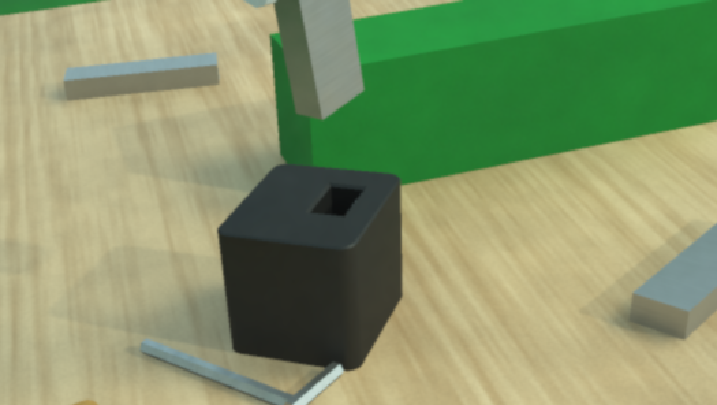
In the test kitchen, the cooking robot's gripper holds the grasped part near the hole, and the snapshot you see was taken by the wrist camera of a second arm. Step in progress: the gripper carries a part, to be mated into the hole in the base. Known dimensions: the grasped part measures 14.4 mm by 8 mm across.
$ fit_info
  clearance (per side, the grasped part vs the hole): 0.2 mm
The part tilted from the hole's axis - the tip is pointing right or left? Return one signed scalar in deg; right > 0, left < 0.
6.8
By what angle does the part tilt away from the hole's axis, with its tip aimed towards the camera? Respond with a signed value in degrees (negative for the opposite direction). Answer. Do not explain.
-5.4
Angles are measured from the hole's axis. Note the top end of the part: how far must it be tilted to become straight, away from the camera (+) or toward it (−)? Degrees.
5.4°
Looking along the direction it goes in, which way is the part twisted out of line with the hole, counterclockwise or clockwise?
It's twisted 21.8° clockwise out of line.
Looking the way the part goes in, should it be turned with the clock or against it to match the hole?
Against it
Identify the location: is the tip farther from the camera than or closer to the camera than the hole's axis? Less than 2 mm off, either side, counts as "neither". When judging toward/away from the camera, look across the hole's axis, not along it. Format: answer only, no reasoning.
neither
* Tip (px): (330, 101)
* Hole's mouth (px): (336, 199)
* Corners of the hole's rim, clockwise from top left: (330, 184), (363, 187), (342, 215), (308, 211)
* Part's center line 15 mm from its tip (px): (318, 38)
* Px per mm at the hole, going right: 4.2
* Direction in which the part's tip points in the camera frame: [0.20, 0.73, 0.65]
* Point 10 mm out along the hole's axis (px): (334, 160)
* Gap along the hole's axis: 24.1 mm
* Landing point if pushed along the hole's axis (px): (335, 199)
